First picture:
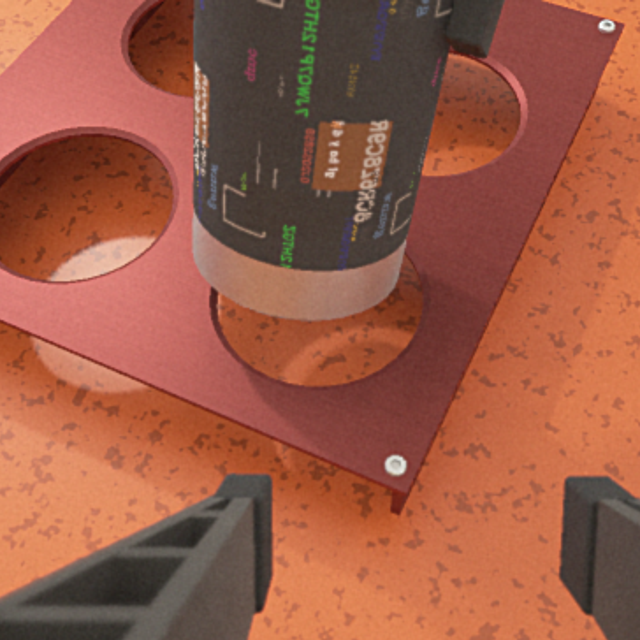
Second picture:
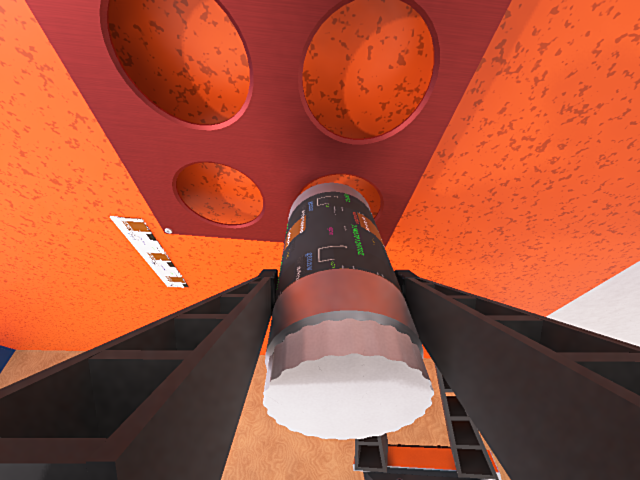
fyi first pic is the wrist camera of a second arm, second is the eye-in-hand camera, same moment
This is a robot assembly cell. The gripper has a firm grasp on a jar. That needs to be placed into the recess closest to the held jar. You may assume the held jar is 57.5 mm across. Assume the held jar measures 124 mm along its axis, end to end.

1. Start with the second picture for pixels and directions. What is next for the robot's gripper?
Tilt the jar's back end 3° to the left and 20° further from the camera, pivoting on its leading end. Move the jar 6.5 mm to the right. Then slide it straight in.
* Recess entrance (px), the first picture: (319, 293)
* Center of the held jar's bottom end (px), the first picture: (297, 261)
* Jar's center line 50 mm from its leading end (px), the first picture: (317, 84)
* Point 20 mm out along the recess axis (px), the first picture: (316, 249)
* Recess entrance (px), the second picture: (338, 209)
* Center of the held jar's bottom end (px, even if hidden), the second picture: (329, 220)
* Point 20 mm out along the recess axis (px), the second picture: (339, 230)
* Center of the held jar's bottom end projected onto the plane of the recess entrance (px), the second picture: (329, 208)
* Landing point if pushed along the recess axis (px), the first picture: (299, 286)
